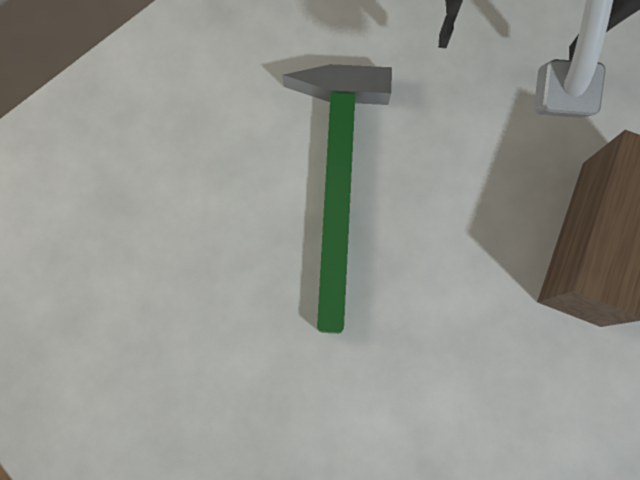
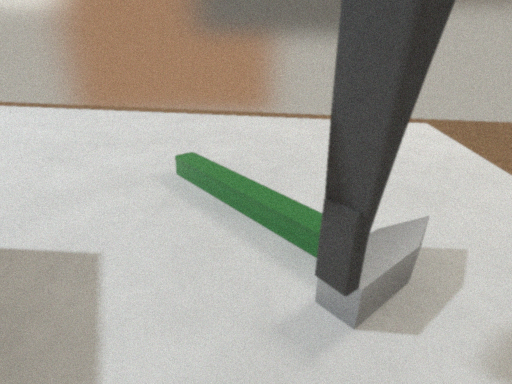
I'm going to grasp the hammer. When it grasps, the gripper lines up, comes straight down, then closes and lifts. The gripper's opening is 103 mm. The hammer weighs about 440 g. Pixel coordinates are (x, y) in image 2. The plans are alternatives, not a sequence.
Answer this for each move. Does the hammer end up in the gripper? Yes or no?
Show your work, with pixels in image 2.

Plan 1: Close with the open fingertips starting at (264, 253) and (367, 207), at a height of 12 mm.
Way in: clear.
The fingers overlap it by 7 mm from their tips.
Width at the pads: 22 mm
Once gripped, the pads press on it head-on.
Weight: about 440 g
Center of mass: (356, 254), 33 mm horizontally from the middle of where it's gripped
The pads can hold that.
Answer: Yes

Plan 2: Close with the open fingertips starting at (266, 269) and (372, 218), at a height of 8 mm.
Way in: clear.
The fingers overlap it by 11 mm from their tips.
Width at the pads: 22 mm
Once gripped, the pads press on it head-on.
Weight: about 440 g
Center of mass: (356, 254), 25 mm horizontally from the middle of where it's gripped
The pads can hold that.
Answer: Yes
